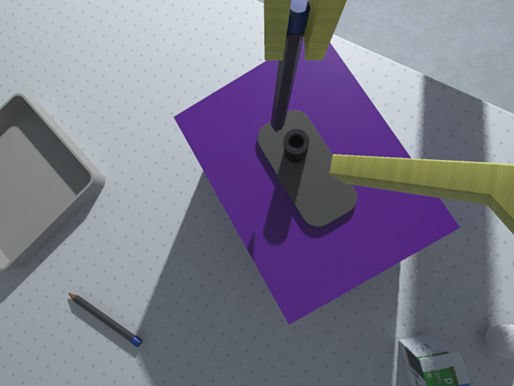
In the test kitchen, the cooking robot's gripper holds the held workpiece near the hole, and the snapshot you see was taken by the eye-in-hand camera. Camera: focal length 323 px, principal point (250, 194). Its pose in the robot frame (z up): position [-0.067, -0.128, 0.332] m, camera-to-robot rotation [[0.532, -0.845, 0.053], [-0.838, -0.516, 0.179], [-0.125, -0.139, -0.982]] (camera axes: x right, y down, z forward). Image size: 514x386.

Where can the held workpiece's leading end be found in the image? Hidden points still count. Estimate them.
(276, 132)
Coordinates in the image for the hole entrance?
(296, 141)
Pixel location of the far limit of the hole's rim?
(295, 134)
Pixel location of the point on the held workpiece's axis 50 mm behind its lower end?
(284, 85)
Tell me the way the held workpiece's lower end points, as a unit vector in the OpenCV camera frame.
[0.00, 0.25, 0.97]
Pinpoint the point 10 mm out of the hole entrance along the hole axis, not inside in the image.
(296, 136)
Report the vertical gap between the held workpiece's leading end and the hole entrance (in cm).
0.3 cm
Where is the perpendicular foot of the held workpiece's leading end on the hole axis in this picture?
(296, 140)
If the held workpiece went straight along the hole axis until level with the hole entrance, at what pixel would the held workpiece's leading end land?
(276, 133)
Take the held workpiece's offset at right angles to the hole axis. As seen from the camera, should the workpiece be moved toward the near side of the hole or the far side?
near
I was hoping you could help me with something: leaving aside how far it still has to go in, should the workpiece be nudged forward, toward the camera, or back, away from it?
forward
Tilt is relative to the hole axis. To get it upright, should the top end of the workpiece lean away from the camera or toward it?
toward
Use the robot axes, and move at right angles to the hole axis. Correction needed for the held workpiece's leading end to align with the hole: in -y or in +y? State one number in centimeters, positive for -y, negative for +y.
1.3
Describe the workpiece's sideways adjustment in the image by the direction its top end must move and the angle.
Left, 7°
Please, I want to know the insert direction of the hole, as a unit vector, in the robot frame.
[0.00, 0.00, -1.00]
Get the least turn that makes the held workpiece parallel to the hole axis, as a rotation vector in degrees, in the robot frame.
[-3, -9, 0]
